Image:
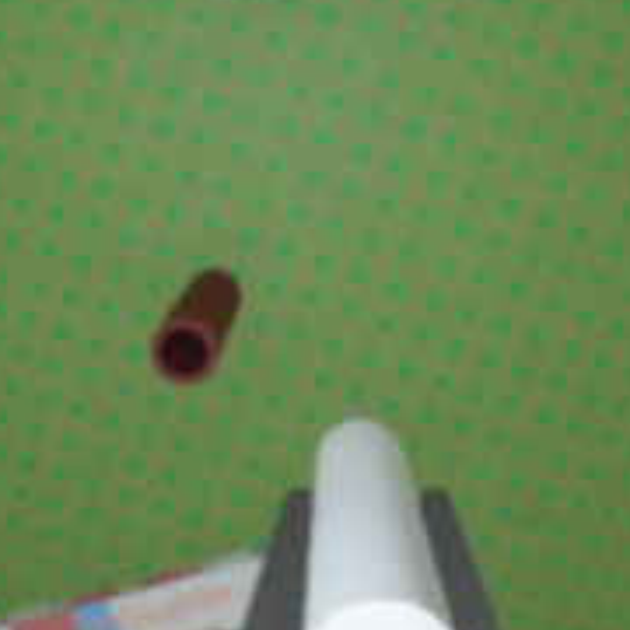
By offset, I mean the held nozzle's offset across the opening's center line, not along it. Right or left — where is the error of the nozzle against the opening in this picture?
Right
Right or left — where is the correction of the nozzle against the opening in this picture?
Left
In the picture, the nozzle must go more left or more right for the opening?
More left
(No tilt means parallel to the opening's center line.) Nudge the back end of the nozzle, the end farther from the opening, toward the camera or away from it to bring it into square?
Away from it
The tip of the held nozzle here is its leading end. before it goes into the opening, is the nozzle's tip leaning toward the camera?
no
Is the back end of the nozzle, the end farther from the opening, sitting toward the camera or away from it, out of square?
Toward the camera
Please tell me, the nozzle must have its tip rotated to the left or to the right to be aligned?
To the left.
